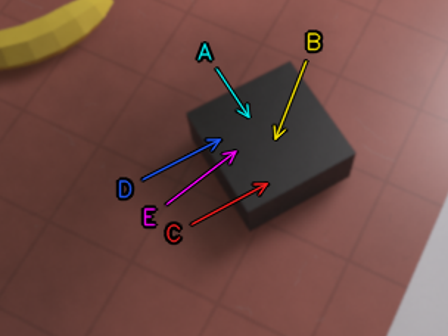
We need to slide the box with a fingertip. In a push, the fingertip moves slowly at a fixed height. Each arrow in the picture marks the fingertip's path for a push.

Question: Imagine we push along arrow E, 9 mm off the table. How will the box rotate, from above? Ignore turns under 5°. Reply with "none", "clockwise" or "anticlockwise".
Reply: clockwise
